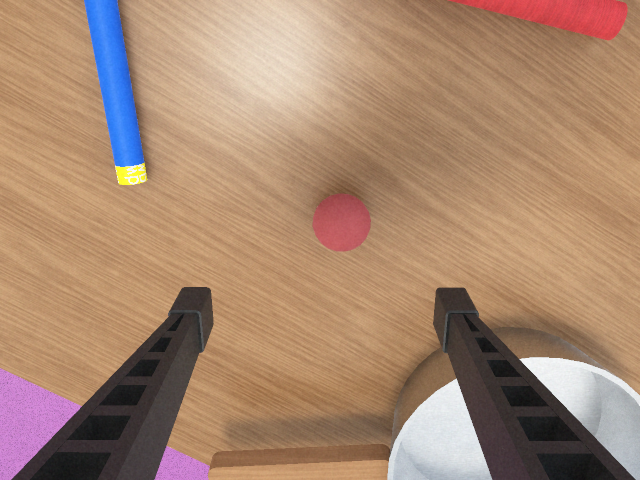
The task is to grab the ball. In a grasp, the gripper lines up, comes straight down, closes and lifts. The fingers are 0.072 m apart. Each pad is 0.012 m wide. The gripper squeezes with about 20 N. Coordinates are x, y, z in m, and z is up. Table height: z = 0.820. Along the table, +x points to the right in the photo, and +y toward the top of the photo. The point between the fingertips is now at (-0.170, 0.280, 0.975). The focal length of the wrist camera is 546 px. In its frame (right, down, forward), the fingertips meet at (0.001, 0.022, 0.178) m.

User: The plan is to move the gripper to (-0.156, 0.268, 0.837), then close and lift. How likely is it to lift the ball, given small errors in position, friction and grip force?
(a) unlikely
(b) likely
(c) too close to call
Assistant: b

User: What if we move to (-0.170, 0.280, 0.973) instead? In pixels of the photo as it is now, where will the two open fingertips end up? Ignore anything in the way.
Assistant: (213, 304) and (433, 304)

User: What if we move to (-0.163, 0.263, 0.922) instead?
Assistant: (255, 282) and (424, 282)

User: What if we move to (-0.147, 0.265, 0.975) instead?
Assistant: (283, 345) and (499, 346)

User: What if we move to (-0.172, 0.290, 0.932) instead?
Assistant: (225, 231) and (409, 231)
